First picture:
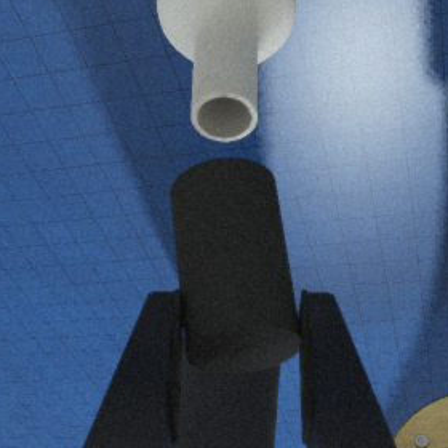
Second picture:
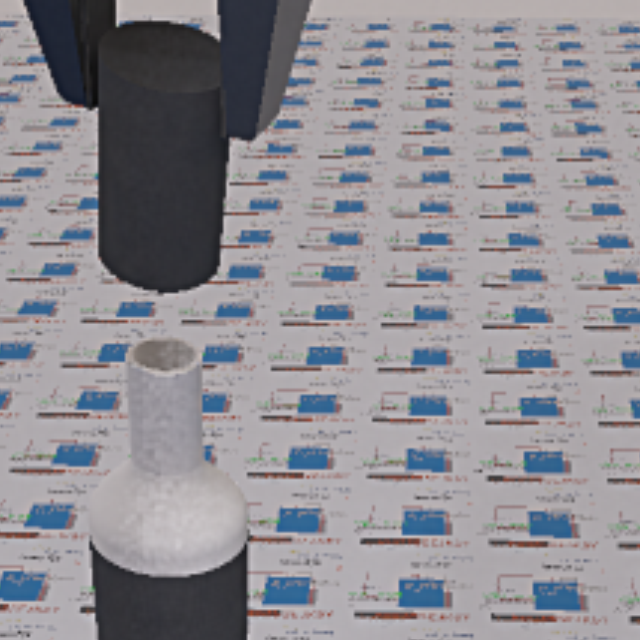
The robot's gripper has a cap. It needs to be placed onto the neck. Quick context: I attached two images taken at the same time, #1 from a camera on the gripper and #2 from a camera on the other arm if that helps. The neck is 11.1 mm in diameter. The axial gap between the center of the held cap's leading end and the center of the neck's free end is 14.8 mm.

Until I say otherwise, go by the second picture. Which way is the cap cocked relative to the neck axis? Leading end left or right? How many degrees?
4 degrees left
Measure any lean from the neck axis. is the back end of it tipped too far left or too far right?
right
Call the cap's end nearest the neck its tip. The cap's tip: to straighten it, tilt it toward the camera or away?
Toward, by 9°.
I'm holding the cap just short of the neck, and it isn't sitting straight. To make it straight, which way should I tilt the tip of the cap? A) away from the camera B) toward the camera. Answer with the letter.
B
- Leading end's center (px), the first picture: (222, 188)
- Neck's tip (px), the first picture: (224, 118)
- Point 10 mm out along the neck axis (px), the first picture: (223, 163)
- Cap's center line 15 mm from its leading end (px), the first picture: (234, 273)
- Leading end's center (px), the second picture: (159, 256)
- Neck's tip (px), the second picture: (163, 354)
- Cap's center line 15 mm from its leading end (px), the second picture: (163, 154)
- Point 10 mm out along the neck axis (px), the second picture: (161, 288)
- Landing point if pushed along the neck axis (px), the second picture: (162, 355)
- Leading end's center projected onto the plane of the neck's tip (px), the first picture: (224, 119)
